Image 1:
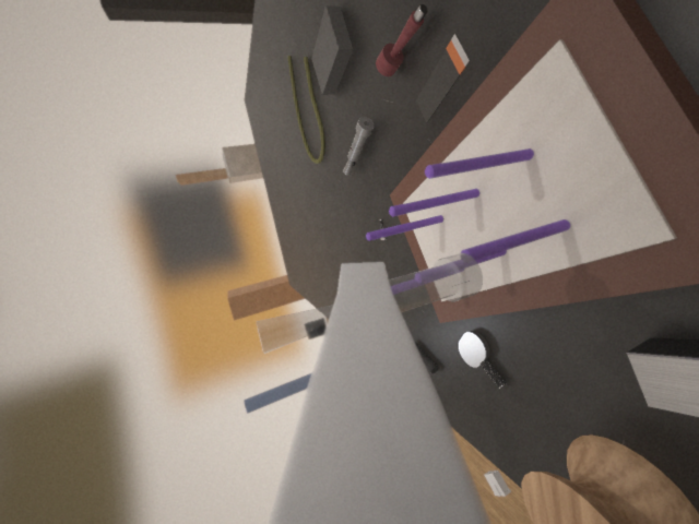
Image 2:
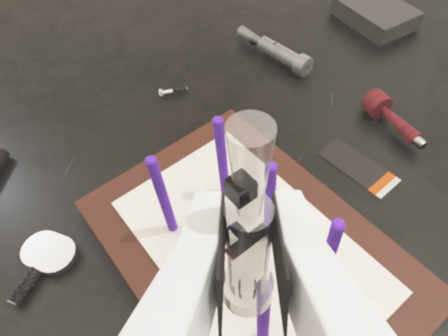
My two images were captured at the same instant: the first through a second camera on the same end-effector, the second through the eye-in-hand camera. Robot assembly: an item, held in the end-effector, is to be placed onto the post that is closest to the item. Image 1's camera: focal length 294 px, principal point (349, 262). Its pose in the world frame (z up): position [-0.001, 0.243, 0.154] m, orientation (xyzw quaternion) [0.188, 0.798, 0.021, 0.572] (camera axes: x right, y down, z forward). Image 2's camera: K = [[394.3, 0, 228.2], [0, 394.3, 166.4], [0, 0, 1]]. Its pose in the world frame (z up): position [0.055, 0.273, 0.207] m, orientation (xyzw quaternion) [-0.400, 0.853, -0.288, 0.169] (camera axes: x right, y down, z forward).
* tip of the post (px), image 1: (463, 256)
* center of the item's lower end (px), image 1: (466, 274)
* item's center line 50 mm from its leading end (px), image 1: (354, 308)
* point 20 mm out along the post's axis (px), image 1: (423, 269)
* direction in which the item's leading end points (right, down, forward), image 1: [0.91, -0.22, 0.35]
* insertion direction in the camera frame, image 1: [0.91, -0.25, 0.34]
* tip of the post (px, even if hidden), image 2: (264, 284)
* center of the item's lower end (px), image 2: (247, 292)
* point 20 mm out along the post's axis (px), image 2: (265, 259)
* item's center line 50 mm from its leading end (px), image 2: (248, 217)
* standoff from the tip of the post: 1.3 mm
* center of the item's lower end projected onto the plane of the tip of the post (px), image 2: (247, 294)
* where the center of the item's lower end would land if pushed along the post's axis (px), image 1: (468, 273)
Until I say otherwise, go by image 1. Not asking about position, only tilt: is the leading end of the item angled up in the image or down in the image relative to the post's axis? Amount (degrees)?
down, 1 degree
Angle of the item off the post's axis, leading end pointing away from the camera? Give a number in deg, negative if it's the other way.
1
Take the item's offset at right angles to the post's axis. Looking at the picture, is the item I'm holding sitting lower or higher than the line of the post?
lower
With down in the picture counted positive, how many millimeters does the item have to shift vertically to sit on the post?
-6.9 mm
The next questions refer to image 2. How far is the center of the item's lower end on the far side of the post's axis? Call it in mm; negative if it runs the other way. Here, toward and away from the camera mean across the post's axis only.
-3.5
